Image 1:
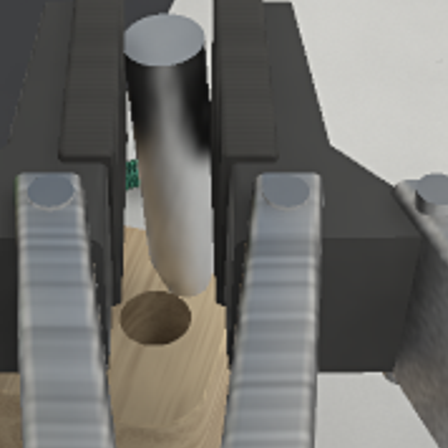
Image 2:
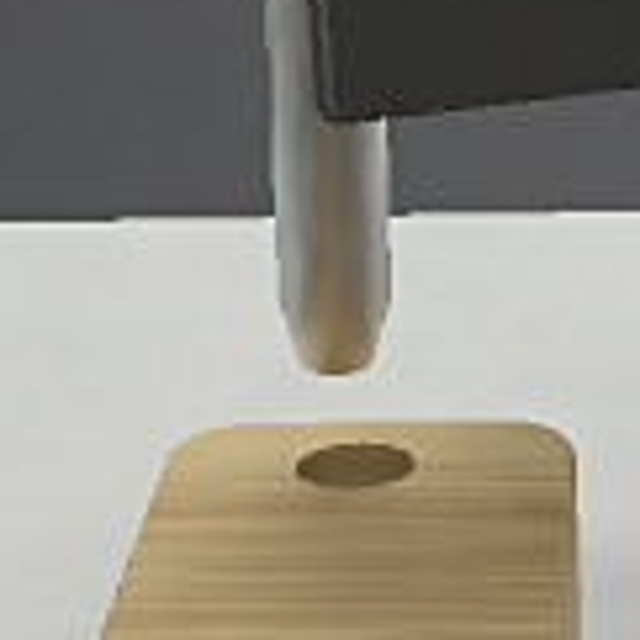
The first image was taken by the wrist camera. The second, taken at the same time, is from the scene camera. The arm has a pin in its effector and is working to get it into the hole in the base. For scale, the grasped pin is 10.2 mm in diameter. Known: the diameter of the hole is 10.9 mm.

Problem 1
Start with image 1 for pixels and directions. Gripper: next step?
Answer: Swing the pin's upper end 3 degrees right, pivoting on its bottom. Move the pin 5 mm left. Then guide it straight in.
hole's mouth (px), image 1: (155, 317)
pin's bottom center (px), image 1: (187, 279)
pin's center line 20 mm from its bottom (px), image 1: (177, 182)
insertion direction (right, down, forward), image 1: [0.03, 0.78, 0.62]
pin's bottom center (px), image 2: (336, 361)
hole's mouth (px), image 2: (355, 465)
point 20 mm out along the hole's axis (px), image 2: (343, 253)
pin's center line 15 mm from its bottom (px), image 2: (331, 205)
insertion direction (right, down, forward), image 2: [0.07, 0.95, 0.30]
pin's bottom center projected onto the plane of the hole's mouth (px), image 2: (341, 446)
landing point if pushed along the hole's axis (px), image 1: (188, 315)
